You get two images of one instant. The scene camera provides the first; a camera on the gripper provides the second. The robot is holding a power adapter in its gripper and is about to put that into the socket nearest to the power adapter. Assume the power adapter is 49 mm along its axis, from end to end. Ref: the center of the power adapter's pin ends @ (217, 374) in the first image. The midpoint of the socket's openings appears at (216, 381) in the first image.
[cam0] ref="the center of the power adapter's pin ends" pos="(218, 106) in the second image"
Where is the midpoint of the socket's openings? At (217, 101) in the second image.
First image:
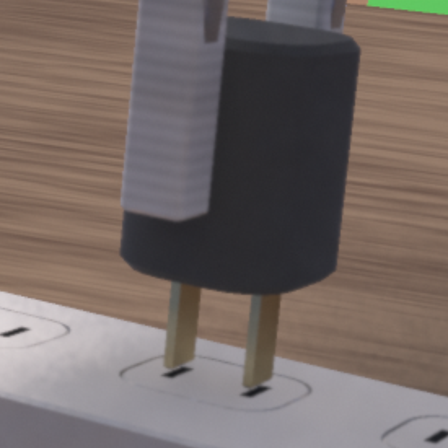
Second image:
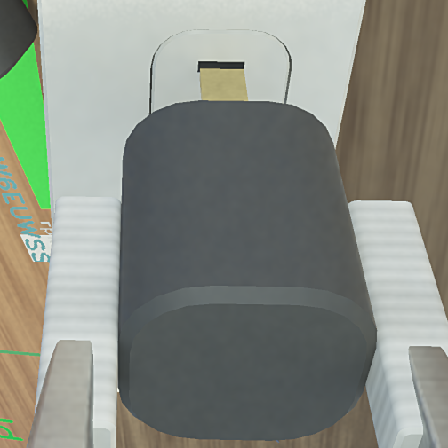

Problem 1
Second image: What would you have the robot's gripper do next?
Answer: It's lined up and straight, so push it straight in.
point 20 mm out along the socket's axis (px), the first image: (230, 244)
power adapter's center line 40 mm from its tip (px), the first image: (246, 95)
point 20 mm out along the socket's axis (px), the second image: (226, 192)
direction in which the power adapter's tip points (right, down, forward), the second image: [0.02, -0.67, 0.74]
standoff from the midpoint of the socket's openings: 1.1 mm
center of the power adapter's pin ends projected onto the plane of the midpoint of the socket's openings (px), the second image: (217, 102)
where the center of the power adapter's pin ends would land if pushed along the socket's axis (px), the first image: (216, 381)
